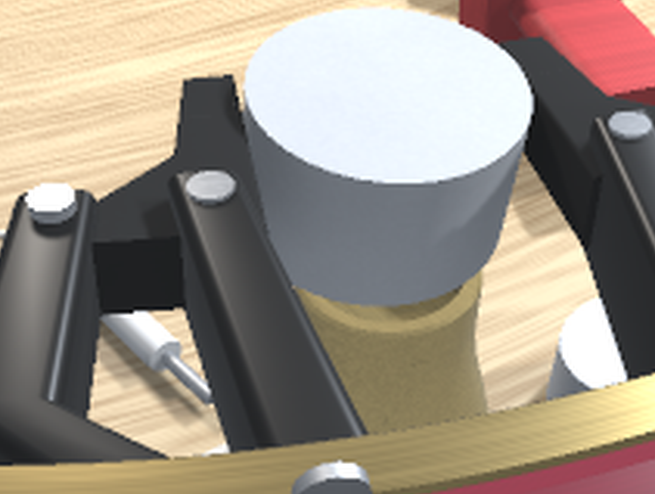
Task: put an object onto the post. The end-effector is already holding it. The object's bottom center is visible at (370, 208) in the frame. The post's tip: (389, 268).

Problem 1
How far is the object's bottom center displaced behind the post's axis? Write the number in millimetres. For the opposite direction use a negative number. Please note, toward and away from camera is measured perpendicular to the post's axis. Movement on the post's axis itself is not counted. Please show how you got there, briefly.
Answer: Bottom at (370, 208), post at (389, 268)
Gap along the axis ≈ 17.7 mm
Pushed straight on, it lands at (364, 309)
Its miss has a component of 42.1 px toward the viewer
Scale that way ≈ 4.95 px/mm
Offset = 42.1 / 4.95 = 8.5 mm
Final answer: -8.5
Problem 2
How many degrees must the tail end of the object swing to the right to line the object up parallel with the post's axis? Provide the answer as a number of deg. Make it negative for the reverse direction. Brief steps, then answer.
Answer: Bottom at (370, 208)
10 mm back along its center line: (380, 148)
If it were straight, that would be at (373, 143)
The difference has a component of 6.8 px to the right
At about 8.46 px/mm, that's 6.8 / 8.46 = 0.8 mm
Its tail end leans asin(0.8 / 10) = 5° that way, so its bottom points to the left
Final answer: -5
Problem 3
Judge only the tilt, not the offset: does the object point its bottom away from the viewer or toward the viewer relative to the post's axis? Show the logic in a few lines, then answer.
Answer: If it were straight, the object would be seen about 51° from end-on
It's seen about 47° from end-on
Its tail end leans 51 - 47 = 4° toward the viewer, so its bottom points away from the viewer
Final answer: away
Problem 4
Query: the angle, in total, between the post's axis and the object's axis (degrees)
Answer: 6
